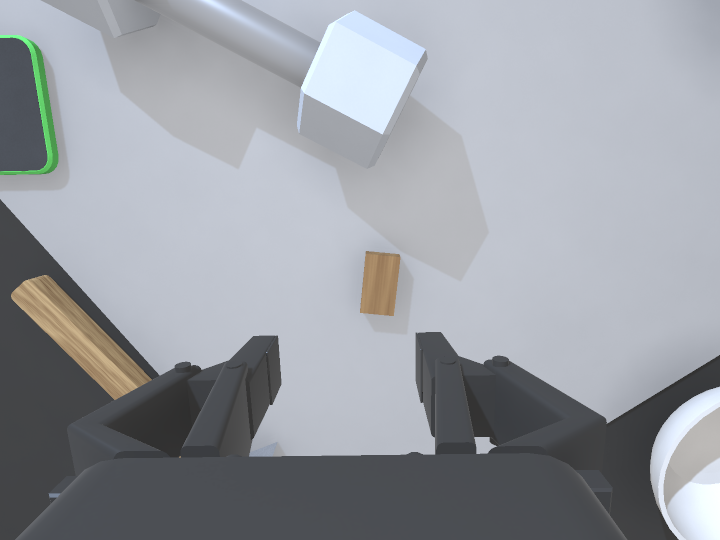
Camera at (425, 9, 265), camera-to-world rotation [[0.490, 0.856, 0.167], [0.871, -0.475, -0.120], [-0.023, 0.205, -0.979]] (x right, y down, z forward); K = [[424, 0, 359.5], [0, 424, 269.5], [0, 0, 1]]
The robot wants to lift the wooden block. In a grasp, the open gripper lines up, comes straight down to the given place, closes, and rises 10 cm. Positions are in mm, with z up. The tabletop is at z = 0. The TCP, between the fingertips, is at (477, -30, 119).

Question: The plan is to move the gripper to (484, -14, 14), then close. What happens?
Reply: The fingers miss it, and close on air.

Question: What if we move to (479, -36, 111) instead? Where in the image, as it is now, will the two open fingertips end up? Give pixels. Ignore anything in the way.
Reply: (273, 362) and (401, 360)

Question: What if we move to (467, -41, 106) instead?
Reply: (250, 338) and (375, 335)

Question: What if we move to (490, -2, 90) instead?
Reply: (363, 327) and (479, 325)

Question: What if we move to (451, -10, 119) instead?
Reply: (290, 275) and (432, 271)

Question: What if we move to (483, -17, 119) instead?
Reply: (316, 357) and (452, 354)

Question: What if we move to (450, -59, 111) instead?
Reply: (184, 328) and (313, 325)

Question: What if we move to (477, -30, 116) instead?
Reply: (282, 356) and (414, 354)
